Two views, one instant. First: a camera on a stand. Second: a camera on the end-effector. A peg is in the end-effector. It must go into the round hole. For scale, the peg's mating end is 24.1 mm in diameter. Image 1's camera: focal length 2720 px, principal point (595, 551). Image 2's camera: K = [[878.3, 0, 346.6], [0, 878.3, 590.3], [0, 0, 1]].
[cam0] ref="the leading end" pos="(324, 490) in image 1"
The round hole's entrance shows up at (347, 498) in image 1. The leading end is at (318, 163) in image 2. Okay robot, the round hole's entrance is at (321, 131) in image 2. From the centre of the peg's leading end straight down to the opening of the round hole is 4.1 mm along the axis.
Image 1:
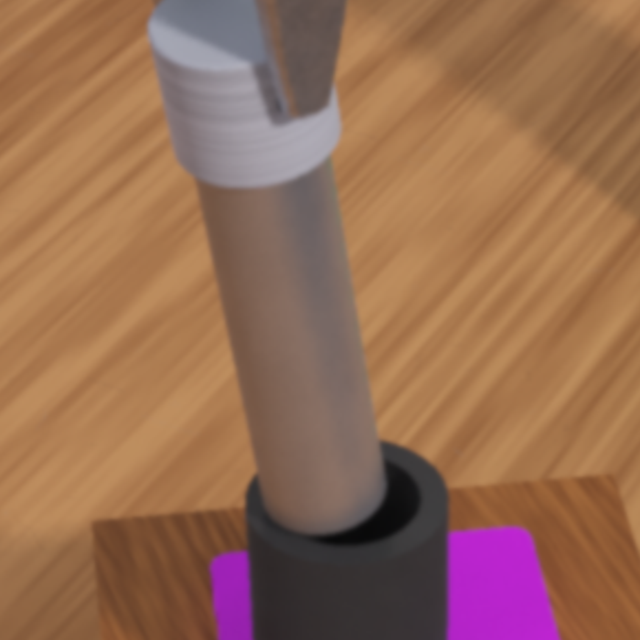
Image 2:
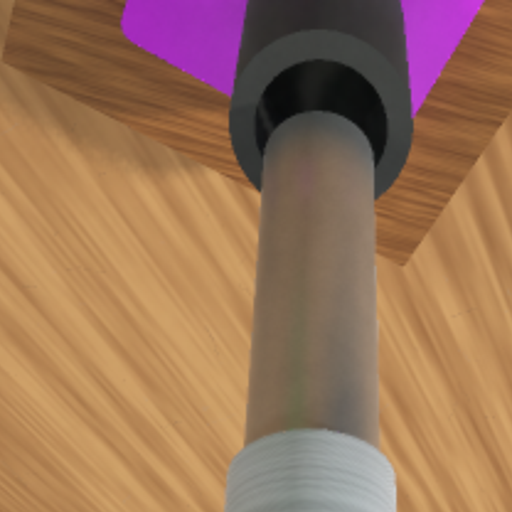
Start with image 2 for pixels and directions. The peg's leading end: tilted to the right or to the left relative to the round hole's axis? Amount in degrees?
Left, 1°
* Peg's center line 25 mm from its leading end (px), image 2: (316, 242)
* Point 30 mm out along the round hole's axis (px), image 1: (344, 375)
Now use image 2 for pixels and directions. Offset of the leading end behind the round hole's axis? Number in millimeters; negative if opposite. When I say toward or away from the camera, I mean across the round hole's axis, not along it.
5
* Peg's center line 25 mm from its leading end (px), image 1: (306, 395)
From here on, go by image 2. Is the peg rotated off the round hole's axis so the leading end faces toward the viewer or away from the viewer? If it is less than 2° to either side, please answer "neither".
Toward
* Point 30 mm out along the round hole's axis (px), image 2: (318, 206)
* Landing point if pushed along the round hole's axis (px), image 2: (319, 153)
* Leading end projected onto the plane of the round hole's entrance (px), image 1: (325, 506)
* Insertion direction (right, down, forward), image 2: [0.00, -0.81, 0.59]
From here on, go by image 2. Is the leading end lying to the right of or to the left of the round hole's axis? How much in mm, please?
0 mm
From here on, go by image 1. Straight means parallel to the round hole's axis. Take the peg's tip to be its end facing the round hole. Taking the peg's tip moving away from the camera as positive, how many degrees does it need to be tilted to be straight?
-5°
